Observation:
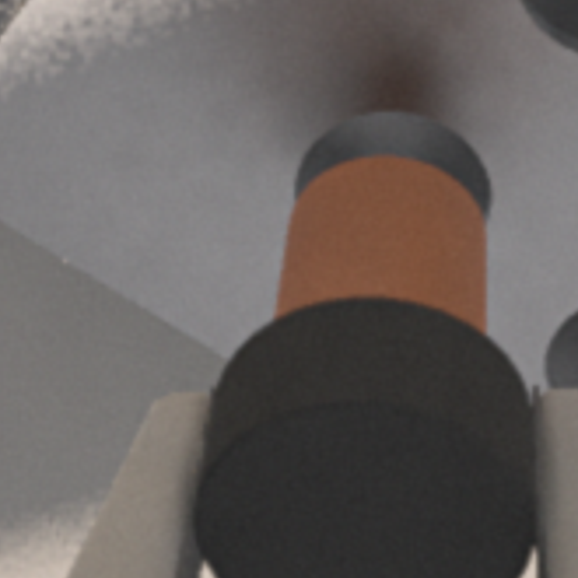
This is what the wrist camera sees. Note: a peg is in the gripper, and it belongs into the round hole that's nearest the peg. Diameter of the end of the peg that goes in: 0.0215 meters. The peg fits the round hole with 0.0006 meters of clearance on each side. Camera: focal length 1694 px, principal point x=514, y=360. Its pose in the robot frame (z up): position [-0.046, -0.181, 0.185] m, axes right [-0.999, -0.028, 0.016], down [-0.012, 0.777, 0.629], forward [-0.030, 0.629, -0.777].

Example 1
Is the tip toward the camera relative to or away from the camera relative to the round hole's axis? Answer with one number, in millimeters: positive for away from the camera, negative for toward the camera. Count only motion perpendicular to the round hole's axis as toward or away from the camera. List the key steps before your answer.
Tip at x=387, y=241, round hole at x=393, y=197
Gap along the axis ≈ 12.8 mm
Pushed straight in, it lands at x=392, y=176
Its miss has a component of 21.3 px toward the camera
Scale that way ≈ 7.38 px/mm
Offset = 21.3 / 7.38 = 2.9 mm
=> -2.9
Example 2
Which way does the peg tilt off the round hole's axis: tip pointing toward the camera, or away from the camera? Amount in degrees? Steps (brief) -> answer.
If it were straight, the peg would be seen about 35° from end-on
It's seen about 35° from end-on
Its tail end leans 35 - 35 = 0°
=> 0°
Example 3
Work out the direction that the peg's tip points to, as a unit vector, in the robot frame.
[0.00, 0.00, -1.00]
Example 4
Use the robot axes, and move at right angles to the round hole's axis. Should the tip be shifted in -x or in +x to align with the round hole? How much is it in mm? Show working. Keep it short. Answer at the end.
Move right ≈ 0.3 mm, along [-1.00, 0.08, 0.00]
Move away from the camera ≈ 2.9 mm, along [0.08, 1.00, 0.00]
x: 0.3 × -1.0 + 2.9 × 0.08 = -0.1 mm
=> 0.1 mm -x
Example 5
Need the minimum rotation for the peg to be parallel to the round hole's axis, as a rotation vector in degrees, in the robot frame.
[0, 0, 0]
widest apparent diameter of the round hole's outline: 198 px
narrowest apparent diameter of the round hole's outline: 164 px
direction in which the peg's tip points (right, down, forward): [-0.02, -0.63, 0.78]
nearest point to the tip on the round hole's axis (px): x=388, y=263
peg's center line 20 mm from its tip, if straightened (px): x=378, y=358
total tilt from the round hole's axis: 0°
